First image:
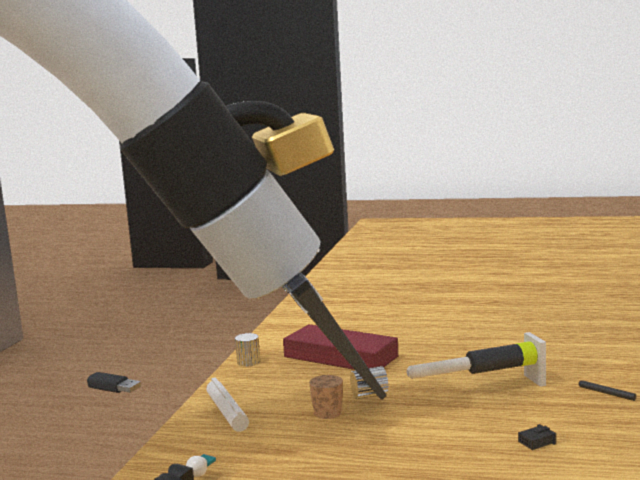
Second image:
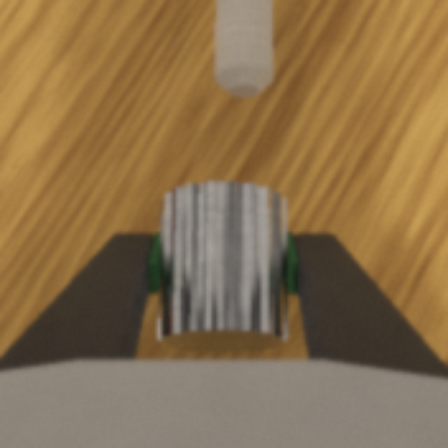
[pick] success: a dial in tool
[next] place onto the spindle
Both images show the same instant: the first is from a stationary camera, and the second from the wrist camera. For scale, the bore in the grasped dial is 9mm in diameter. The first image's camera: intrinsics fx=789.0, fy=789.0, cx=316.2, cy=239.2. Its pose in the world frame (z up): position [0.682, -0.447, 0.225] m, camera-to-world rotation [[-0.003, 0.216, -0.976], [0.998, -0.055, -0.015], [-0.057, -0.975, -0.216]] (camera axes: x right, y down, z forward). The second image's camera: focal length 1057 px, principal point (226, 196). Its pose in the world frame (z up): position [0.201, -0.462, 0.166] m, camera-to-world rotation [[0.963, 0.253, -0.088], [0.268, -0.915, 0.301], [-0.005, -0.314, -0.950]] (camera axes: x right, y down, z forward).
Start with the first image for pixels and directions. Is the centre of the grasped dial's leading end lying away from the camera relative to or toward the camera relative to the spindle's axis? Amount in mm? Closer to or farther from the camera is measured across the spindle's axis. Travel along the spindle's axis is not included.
4.3 mm away

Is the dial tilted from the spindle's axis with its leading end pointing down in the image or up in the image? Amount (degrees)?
0°

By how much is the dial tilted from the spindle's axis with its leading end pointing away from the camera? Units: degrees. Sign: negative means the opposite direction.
0
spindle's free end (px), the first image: (407, 372)
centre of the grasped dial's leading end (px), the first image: (383, 380)
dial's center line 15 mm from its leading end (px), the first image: (362, 383)
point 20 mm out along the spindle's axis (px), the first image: (379, 377)
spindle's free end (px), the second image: (244, 91)
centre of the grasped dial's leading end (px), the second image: (223, 201)
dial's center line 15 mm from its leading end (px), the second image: (223, 300)
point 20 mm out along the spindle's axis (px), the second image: (244, 219)
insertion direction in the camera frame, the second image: [0.00, -0.95, 0.31]
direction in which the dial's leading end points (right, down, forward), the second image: [0.00, -0.95, 0.31]
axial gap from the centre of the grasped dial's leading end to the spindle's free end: 16.1 mm
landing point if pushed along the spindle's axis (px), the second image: (224, 101)
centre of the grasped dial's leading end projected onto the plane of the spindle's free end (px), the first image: (406, 376)

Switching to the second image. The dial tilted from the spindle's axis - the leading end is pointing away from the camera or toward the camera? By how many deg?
0°
